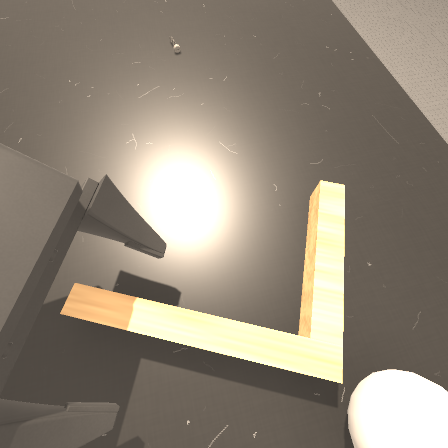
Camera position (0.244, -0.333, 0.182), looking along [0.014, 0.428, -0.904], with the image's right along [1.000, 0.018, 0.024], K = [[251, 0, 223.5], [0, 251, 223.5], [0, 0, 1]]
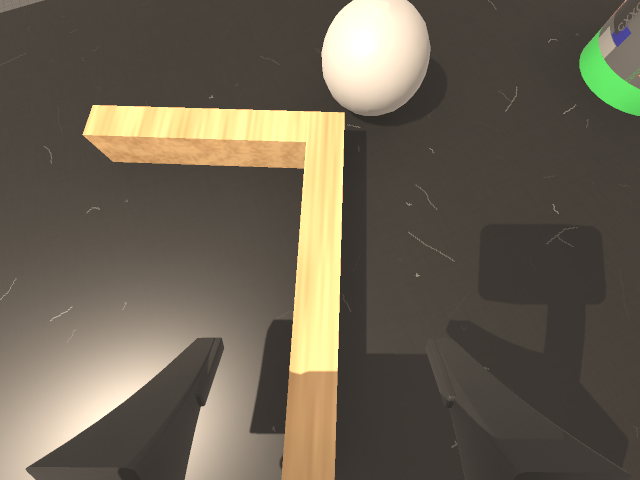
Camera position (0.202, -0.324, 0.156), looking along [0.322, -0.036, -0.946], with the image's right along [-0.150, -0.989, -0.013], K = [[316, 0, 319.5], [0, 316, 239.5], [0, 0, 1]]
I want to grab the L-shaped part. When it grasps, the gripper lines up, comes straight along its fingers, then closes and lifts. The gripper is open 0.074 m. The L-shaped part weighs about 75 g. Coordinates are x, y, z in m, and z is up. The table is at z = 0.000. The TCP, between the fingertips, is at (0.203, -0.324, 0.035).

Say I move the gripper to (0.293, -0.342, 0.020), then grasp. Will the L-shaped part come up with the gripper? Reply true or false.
true
